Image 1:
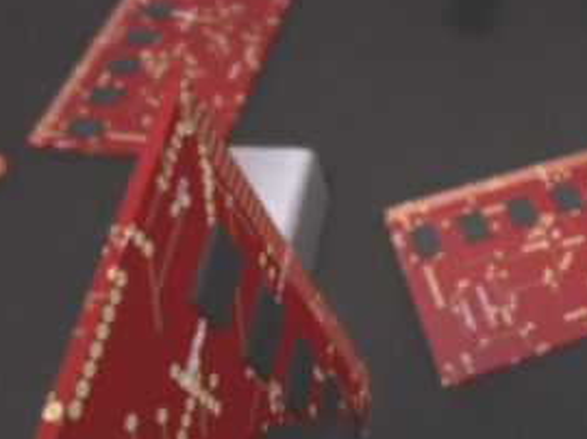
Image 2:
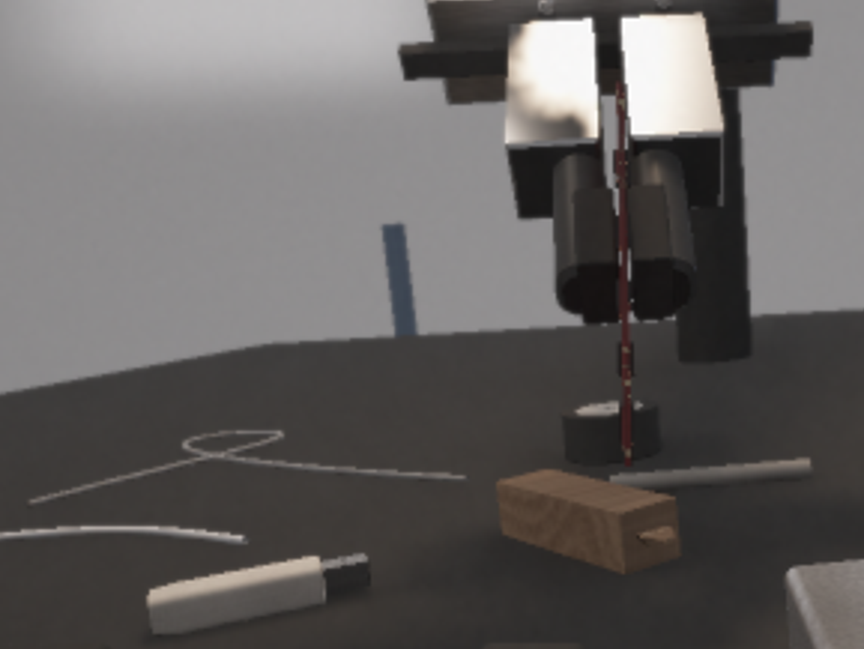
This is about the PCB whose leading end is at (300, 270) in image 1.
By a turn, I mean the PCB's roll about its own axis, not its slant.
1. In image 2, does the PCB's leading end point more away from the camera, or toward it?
toward
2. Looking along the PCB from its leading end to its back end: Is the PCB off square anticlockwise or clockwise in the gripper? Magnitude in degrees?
clockwise, 3°
